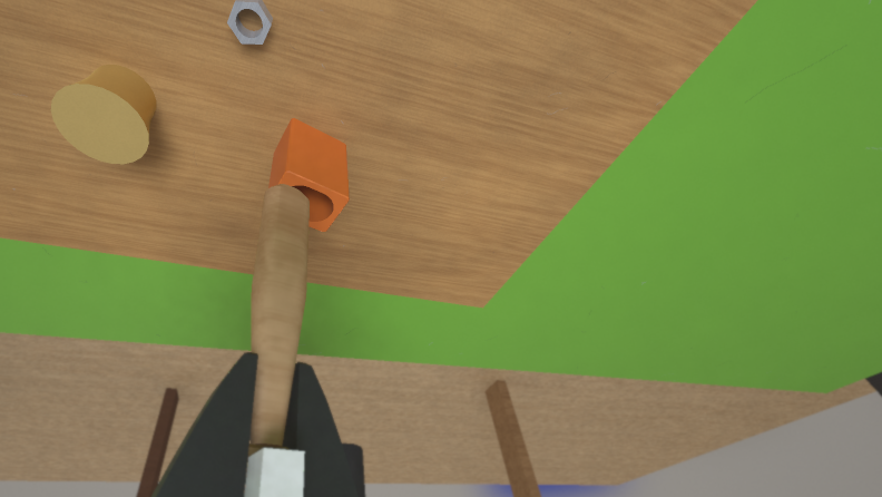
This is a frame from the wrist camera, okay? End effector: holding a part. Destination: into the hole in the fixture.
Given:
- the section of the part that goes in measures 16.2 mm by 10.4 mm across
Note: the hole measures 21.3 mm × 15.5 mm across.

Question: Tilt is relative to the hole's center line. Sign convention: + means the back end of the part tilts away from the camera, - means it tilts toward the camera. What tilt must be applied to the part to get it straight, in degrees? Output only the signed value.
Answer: -4.6
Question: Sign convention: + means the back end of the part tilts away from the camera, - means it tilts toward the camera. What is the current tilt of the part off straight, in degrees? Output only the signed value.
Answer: +4.6
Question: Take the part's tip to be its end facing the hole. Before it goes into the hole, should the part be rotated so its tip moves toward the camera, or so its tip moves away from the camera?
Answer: It should be rotated so its tip moves away from the camera.
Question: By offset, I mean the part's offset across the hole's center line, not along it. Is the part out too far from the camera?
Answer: No
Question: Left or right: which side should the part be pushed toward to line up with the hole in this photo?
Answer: right
